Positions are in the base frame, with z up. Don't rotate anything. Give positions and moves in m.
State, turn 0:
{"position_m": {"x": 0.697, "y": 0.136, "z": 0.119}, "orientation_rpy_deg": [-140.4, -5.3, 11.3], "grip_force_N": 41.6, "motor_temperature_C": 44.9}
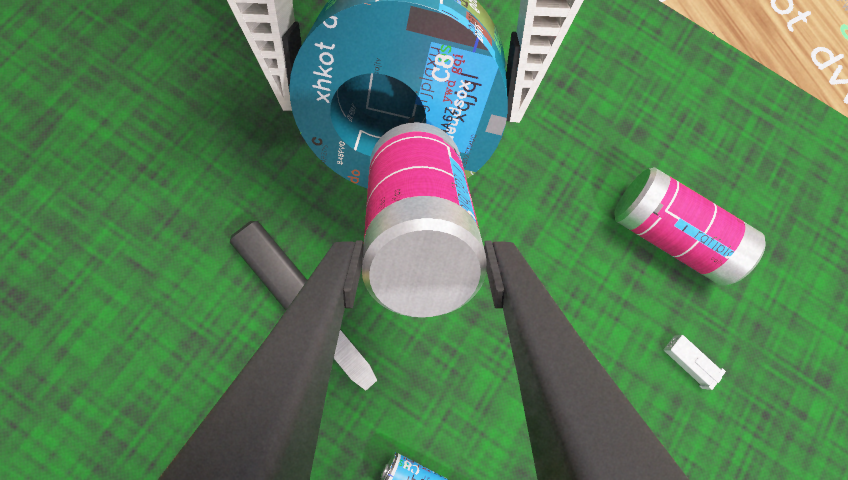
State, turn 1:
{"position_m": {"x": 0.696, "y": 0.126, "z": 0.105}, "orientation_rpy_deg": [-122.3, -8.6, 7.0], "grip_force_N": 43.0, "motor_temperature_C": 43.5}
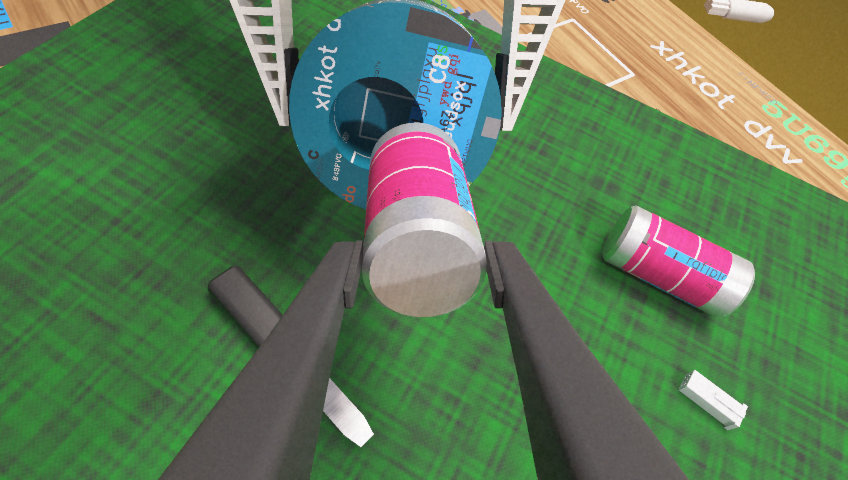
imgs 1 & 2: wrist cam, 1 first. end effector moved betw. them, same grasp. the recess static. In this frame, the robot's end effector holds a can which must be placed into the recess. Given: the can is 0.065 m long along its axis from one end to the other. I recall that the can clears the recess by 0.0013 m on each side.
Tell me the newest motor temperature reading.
43.5 C
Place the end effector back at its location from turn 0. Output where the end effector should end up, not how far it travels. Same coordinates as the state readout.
{"x": 0.697, "y": 0.136, "z": 0.119}
